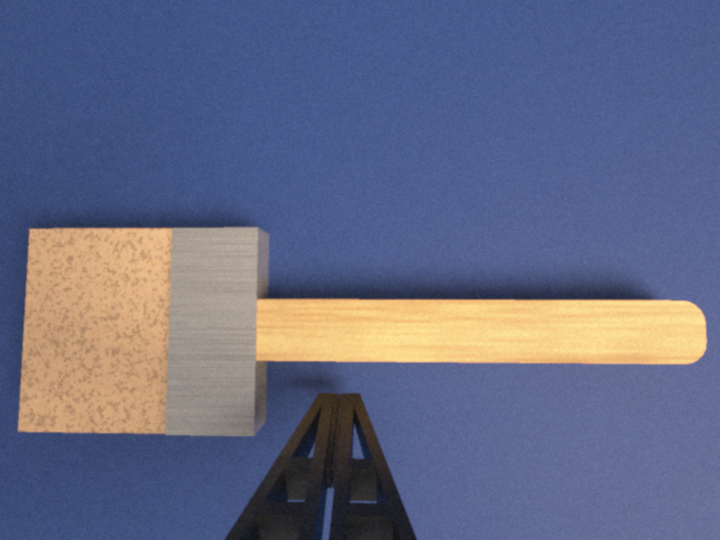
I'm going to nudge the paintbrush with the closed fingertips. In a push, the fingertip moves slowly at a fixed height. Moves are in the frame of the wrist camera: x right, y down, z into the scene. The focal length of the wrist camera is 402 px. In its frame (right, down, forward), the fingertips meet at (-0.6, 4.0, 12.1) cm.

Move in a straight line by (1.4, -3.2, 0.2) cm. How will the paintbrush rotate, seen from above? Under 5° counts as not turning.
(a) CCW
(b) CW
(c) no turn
a

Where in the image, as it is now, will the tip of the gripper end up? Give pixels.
(387, 296)

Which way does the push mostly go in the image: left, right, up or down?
up

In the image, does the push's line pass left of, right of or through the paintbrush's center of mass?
Right of it

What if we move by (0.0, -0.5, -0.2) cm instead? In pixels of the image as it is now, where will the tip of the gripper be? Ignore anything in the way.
(339, 386)
